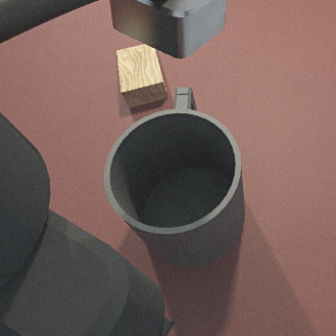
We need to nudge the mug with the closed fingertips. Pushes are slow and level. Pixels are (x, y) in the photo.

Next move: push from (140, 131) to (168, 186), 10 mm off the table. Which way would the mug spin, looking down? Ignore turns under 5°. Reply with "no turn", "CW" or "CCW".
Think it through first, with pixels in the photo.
In the photo, it goes mostly down.
The center of mass is at (186, 188). Projected to the push's height, it's at (191, 201).
The push's line passes left of the center of mass.
Pushing down, left of the center of mass, turns it counterclockwise.
Answer: CCW
